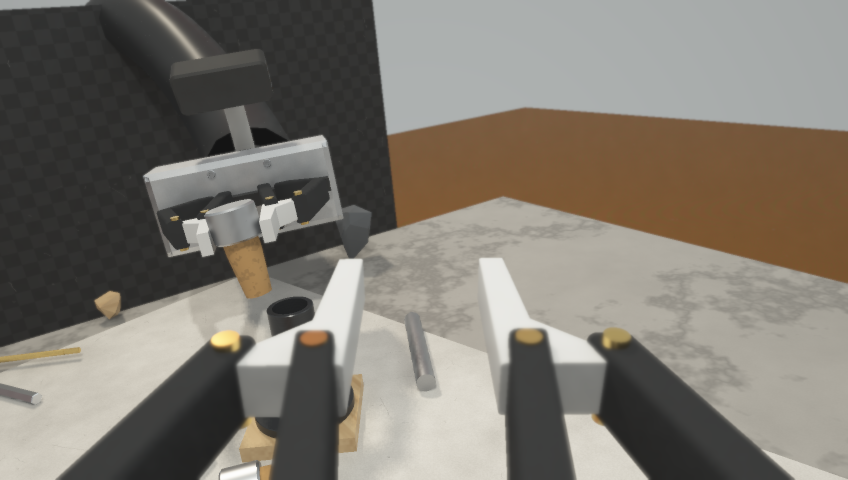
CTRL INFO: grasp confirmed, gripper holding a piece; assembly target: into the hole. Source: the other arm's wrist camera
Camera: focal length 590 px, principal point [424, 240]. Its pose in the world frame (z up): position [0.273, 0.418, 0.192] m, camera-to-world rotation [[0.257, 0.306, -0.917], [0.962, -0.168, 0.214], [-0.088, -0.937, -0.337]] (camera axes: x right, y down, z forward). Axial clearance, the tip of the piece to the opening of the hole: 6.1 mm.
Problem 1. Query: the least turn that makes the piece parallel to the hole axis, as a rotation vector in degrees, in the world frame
[-8, 6, 0]
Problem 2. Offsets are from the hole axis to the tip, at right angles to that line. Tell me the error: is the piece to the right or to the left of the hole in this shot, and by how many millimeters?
To the left, 13 millimeters
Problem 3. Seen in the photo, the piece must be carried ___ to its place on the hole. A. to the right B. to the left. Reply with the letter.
A
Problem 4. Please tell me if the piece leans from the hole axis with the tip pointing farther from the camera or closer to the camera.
closer
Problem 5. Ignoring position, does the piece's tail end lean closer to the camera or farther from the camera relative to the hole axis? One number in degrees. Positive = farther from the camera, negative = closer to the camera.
7
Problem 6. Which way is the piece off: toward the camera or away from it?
Away from the camera, 10 mm.
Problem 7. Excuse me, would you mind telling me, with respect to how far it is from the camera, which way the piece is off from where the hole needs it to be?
Too far from the camera
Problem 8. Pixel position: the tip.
[259, 292]
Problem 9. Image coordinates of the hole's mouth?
[289, 306]
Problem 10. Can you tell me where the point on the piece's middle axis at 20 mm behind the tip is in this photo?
[246, 255]
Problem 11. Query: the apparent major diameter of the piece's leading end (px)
27
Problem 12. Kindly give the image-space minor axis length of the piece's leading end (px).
7
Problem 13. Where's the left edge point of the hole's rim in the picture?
[271, 309]
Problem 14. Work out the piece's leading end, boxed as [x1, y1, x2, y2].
[246, 287, 271, 298]
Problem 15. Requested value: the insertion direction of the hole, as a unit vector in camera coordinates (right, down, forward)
[0.09, 0.94, 0.34]
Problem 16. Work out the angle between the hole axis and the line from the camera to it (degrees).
66
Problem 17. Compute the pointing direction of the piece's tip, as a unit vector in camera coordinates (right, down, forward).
[0.25, 0.93, 0.26]
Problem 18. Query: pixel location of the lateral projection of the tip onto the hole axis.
[287, 294]
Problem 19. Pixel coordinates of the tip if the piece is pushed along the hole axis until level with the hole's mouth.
[261, 303]
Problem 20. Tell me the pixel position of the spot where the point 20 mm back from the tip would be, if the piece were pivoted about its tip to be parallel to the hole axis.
[251, 255]
